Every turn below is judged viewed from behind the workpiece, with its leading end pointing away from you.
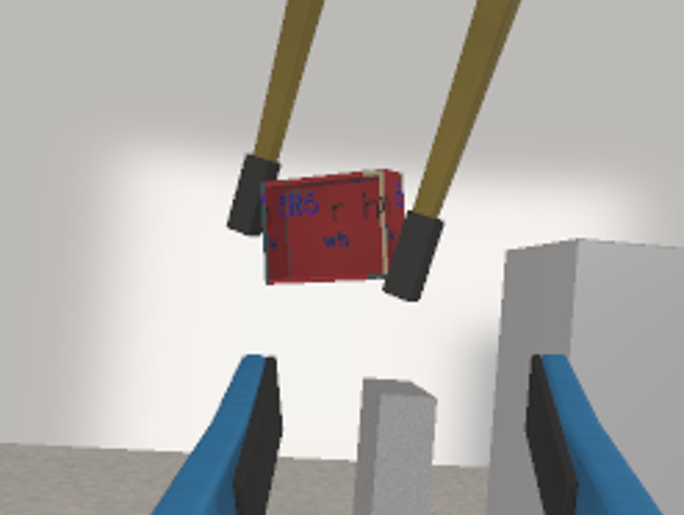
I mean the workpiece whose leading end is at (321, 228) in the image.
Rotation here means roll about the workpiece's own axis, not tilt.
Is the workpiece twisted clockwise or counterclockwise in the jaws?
clockwise

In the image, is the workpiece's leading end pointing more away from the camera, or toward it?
toward
